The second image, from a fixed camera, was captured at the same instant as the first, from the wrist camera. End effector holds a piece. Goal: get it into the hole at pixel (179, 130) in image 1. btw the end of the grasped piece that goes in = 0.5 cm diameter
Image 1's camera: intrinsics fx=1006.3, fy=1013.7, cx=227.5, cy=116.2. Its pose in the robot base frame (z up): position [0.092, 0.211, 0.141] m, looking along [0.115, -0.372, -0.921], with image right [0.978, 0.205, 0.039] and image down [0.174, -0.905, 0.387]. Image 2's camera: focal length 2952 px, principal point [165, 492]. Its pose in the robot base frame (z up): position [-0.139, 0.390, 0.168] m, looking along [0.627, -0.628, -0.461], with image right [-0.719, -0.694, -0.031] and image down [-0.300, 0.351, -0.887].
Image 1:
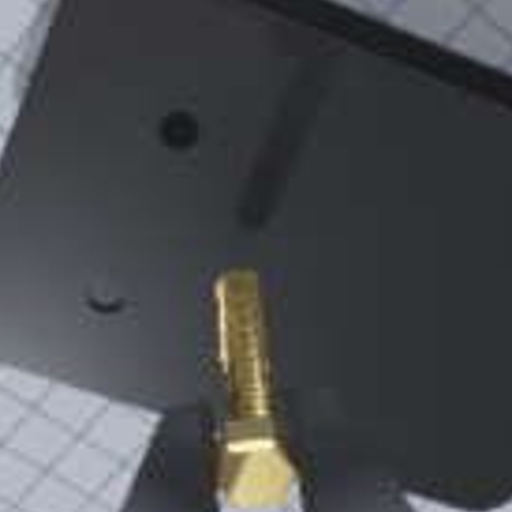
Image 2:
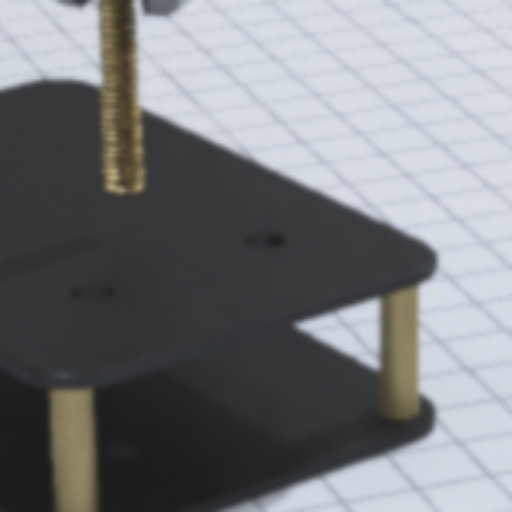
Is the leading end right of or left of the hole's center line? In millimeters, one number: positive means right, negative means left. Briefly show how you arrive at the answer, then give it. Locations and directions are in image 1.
Leading end at [237, 282], hole at [179, 130]
Gap along the axis ≈ 5.8 mm
Pushed straight in, it lands at [235, 259]
Its miss has a component of 50.1 px right
Scale that way ≈ 7.67 px/mm
Offset = 50.1 / 7.67 = 6.5 mm
=> 6.5
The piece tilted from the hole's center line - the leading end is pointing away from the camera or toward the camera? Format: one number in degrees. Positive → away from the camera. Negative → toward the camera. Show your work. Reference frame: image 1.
Leading end at [237, 282]
30 mm back along its center line: [252, 443]
If it were straight, that would be at [252, 443]
The difference has a component of 0.0 px away from the camera
At about 7.91 px/mm, that's 0.0 / 7.91 = 0.0 mm
Its rear end leans asin(0.0 / 30) = 0° that way
=> 0
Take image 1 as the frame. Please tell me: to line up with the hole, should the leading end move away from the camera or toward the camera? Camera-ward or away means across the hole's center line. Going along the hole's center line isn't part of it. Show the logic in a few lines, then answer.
Image 1: leading end at [237, 282], hole at [179, 130]
Image 2: leading end at [124, 188], hole at [91, 292]
Let g be the gap along the axis, d the offset away from image 1's camera, and s the offset to the right in image 1
s ≈ 6.5 mm
In image 1 it looks 19.4 mm out along the axis: 0.4 g + 0.91 d - 0.06 s = 19.4
In image 2 it looks 13.1 mm out along the axis: 0.92 g + 0.34 d + 0.21 s = 13.1
Solving: g = 5.6 mm, d = 19.3 mm
=> Toward
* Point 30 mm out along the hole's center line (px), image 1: [178, 252]
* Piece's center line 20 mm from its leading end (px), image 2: [118, 37]
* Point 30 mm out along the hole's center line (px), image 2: [80, 58]
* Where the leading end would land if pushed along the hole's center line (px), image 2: [125, 230]
